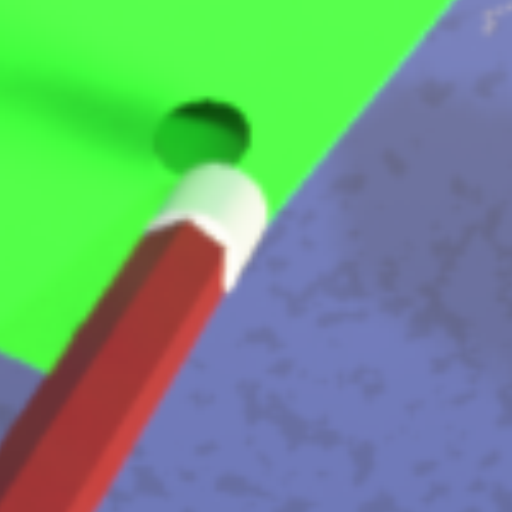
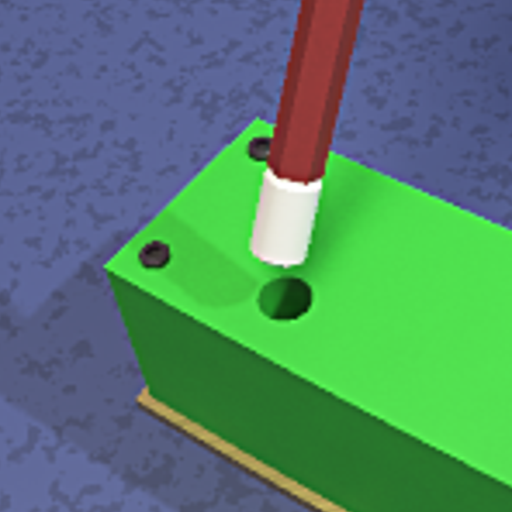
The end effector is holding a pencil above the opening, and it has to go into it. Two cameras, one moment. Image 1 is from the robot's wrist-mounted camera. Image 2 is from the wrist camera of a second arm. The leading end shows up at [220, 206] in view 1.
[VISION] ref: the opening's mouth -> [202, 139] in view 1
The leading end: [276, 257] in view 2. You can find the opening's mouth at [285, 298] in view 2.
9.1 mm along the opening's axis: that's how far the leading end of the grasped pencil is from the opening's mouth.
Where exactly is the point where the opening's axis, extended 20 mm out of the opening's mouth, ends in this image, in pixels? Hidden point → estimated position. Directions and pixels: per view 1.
[243, 288]
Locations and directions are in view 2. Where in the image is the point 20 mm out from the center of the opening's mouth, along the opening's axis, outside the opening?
[267, 202]
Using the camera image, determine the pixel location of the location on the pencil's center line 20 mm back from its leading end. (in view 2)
[305, 123]
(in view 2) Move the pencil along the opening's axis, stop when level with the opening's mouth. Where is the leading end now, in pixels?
[284, 298]
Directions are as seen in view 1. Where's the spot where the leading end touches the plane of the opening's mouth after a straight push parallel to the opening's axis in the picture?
[202, 140]
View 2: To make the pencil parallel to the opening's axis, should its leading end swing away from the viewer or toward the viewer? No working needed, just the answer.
Away
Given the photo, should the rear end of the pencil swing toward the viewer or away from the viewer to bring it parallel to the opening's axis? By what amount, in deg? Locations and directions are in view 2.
19° toward
